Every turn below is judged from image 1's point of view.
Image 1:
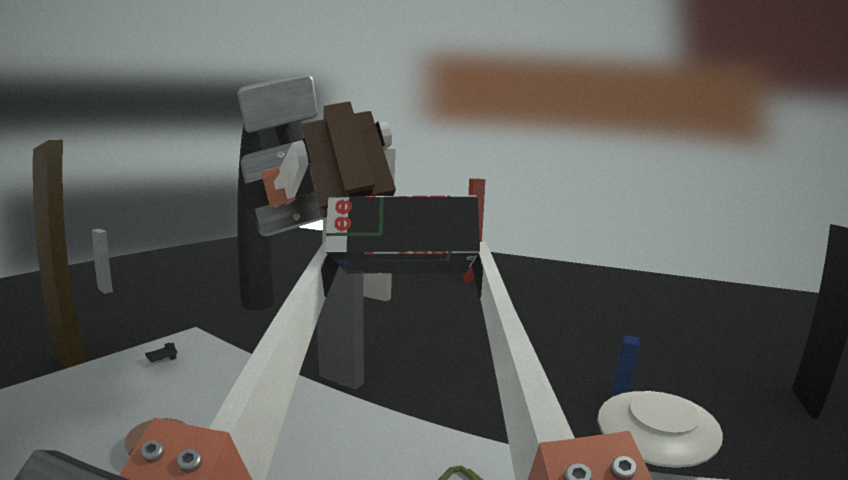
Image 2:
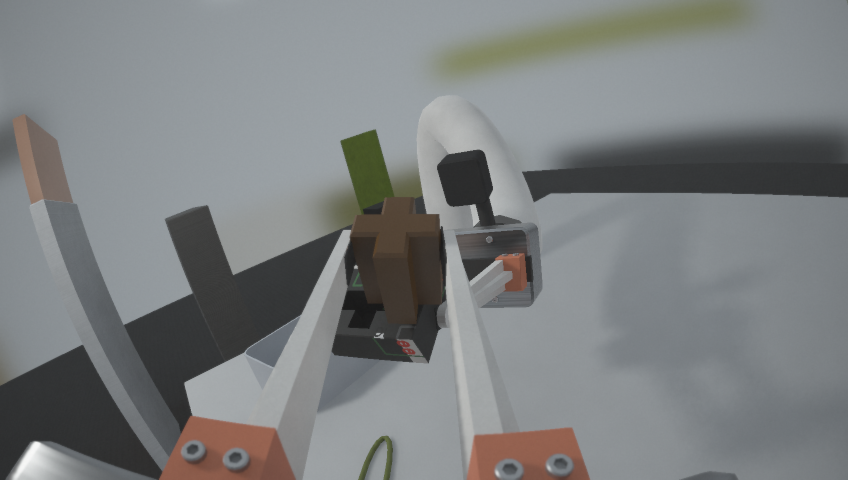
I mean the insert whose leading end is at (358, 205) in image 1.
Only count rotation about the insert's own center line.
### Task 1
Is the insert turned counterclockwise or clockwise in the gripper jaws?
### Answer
Counterclockwise
